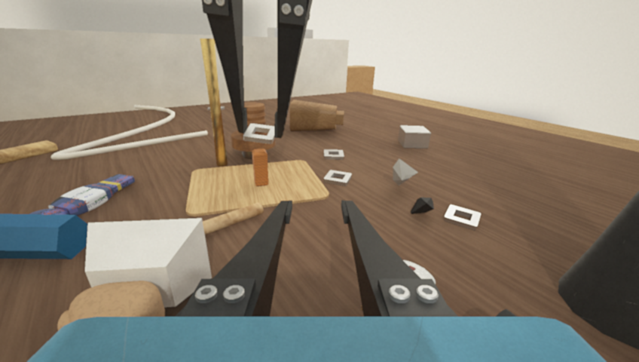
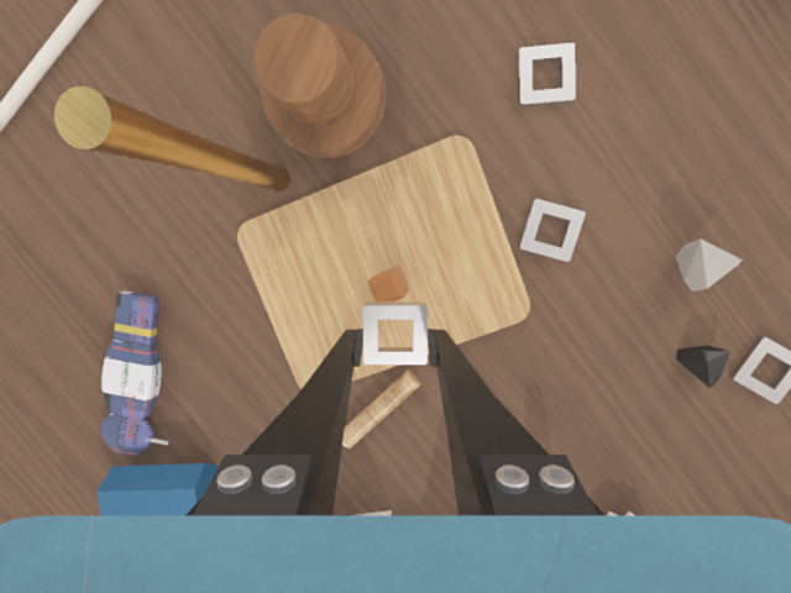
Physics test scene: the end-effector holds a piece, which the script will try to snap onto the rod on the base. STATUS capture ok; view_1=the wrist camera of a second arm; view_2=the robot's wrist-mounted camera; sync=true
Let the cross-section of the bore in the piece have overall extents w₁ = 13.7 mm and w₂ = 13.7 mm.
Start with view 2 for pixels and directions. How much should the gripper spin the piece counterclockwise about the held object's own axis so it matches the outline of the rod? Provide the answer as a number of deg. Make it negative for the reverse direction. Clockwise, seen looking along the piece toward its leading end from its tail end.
22
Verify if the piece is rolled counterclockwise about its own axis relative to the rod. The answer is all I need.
no
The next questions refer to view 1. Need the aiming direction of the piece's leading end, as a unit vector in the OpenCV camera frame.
[-0.10, 0.80, 0.59]
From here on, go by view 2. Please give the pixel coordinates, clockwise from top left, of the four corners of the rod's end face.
x=372, y=283, x=391, y=276, x=398, y=295, x=379, y=302
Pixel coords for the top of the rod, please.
x=385, y=289
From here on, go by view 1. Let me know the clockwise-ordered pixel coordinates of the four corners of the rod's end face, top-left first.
x=254, y=149, x=263, y=148, x=264, y=151, x=255, y=152
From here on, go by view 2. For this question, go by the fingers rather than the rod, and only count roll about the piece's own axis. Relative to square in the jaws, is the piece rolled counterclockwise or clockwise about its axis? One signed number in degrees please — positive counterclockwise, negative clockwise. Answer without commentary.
0
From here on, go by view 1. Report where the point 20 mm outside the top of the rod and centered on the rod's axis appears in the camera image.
x=258, y=129
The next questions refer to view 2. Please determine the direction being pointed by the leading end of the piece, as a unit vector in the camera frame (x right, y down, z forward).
[0.00, -0.32, 0.95]
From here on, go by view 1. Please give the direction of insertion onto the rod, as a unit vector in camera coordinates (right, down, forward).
[-0.03, 0.90, 0.43]
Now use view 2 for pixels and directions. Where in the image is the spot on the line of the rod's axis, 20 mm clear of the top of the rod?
x=379, y=296
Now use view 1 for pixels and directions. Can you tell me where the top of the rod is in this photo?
x=259, y=150
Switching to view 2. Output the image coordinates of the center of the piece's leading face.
x=395, y=331
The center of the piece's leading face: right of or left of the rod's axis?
right
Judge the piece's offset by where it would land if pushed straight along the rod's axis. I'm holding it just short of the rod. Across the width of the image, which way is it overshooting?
To the right.
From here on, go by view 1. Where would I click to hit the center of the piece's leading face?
x=261, y=135
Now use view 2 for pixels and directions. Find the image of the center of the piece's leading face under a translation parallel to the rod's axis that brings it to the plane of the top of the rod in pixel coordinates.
x=399, y=321
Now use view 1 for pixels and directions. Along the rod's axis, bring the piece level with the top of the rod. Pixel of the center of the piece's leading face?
x=262, y=155
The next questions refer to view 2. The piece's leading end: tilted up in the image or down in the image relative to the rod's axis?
up
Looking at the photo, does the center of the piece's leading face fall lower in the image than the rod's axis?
yes
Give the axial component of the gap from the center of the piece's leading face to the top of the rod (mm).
18.7 mm
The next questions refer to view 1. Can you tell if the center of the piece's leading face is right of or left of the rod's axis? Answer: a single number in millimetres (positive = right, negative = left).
2.3
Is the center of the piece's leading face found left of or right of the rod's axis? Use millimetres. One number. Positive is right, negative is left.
2.3
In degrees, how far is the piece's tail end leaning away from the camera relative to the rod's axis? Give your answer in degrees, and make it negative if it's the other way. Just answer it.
-12
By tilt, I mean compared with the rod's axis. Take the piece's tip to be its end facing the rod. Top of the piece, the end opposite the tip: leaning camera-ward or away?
Camera-ward
